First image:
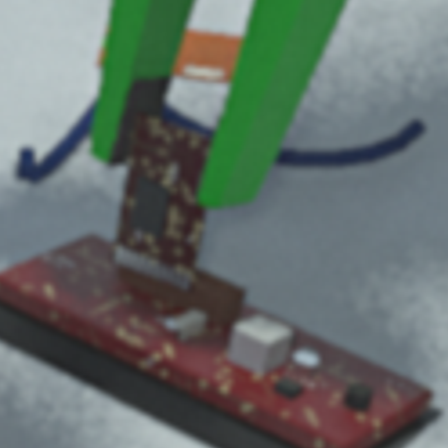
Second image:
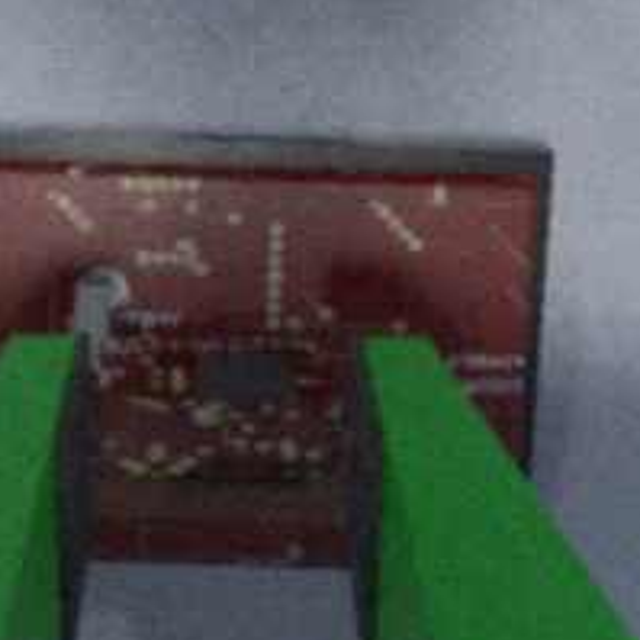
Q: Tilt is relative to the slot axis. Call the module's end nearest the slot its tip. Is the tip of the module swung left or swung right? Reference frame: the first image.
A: It's swung right.

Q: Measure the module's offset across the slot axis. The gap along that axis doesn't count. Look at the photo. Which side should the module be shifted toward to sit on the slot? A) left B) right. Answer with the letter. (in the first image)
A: B

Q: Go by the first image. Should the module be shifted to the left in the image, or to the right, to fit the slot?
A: It should be shifted to the right.

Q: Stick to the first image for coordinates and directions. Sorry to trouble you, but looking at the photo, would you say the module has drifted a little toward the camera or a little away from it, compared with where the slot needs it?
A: toward

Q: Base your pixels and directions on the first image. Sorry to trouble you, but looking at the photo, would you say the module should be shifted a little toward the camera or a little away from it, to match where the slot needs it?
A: away

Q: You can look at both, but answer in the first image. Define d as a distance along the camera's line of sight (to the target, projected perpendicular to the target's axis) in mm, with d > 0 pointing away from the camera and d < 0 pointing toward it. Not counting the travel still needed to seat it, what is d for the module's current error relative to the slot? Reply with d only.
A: -12.2
